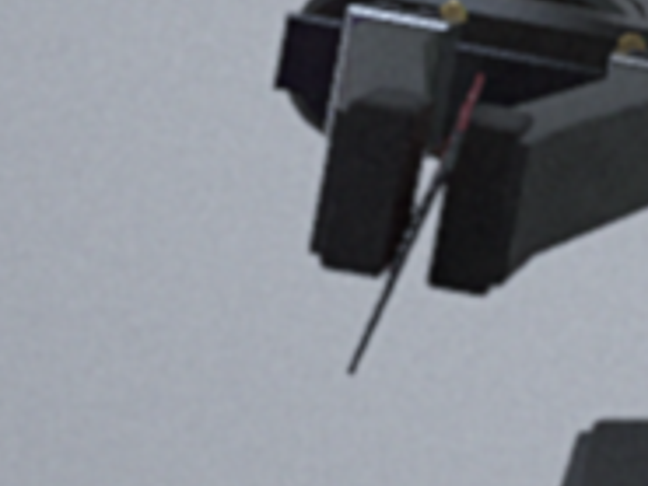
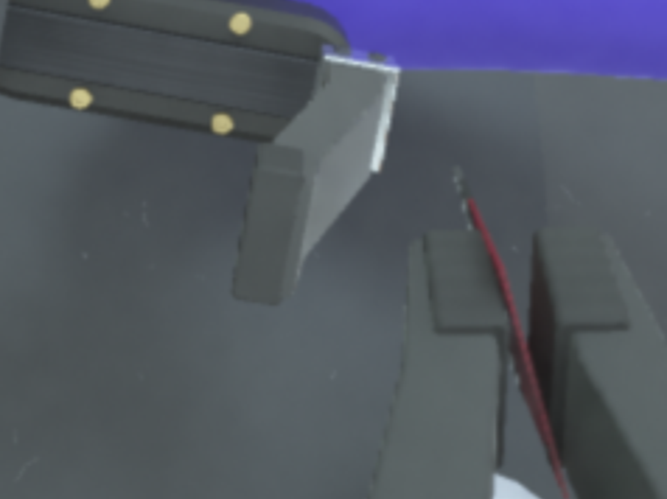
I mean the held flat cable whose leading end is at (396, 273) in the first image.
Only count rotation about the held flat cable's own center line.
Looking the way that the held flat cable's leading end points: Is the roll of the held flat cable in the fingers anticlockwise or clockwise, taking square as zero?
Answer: anticlockwise
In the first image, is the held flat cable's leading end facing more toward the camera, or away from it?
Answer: toward
